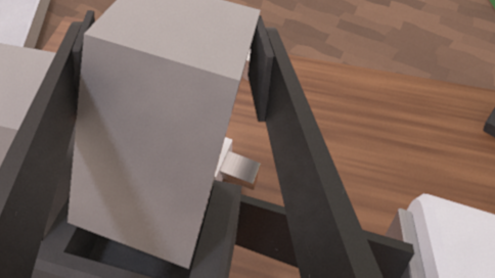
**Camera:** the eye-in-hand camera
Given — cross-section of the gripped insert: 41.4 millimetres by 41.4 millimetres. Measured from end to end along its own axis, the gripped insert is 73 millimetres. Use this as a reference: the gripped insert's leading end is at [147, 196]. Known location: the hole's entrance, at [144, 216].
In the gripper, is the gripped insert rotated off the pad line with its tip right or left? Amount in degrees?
left, 8 deg

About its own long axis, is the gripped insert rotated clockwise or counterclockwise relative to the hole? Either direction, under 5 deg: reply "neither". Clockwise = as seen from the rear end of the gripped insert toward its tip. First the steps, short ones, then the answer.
Across its tip, its midline runs from [94, 177] to [203, 216]
Matched to the hole, that would run from [94, 177] to [203, 215]
So it's rolled about 1° clockwise
Answer: neither

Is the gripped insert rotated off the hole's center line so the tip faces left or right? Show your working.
Tip at [147, 196]
50 mm back along its center line: [169, 83]
If it were straight, that would be at [147, 79]
The difference has a component of 21.2 px right
At about 3.22 px/mm, that's 21.2 / 3.22 = 6.6 mm
Its rear end leans asin(6.6 / 50) = 8° that way, so its tip points left
Answer: left

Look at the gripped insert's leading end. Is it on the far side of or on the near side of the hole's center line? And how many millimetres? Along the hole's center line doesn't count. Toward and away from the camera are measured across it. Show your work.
Tip at [147, 196], hole at [144, 216]
Gap along the axis ≈ 6.5 mm
Pushed straight in, it lands at [147, 209]
Its miss has a component of 7.5 px to the far side
Scale that way ≈ 2.3 px/mm
Offset = 7.5 / 2.3 = 3.3 mm
Answer: far side, 3.3 mm

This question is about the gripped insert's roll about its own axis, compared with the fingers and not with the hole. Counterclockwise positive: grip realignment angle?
+15°

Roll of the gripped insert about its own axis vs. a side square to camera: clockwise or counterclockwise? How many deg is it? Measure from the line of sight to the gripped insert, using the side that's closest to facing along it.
clockwise, 10 deg

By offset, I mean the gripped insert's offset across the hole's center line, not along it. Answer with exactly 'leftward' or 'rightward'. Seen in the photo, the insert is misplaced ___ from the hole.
rightward

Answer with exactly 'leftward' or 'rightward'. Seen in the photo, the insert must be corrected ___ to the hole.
leftward

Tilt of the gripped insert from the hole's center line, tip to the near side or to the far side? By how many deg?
far side, 2 deg

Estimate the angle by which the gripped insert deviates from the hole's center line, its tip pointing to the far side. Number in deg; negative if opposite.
2
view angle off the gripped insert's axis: 41 deg
